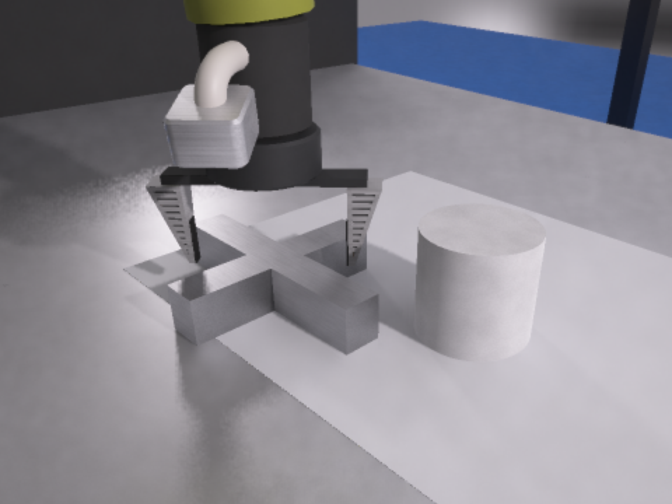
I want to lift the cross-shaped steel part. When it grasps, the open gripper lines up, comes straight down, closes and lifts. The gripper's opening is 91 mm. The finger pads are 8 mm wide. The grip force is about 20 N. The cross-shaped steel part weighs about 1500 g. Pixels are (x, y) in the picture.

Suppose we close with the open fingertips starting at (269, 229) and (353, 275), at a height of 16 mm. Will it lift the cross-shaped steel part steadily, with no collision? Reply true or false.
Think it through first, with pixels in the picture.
Way in: clear.
The fingers overlap it by 13 mm from their tips.
Width at the pads: 25 mm
Once gripped, the pads press on it about 10° from head-on.
Weight: about 1500 g
Center of mass: (277, 276), 34 mm horizontally from the middle of where it's gripped
That's more twist than the pads can resist.
Answer: false
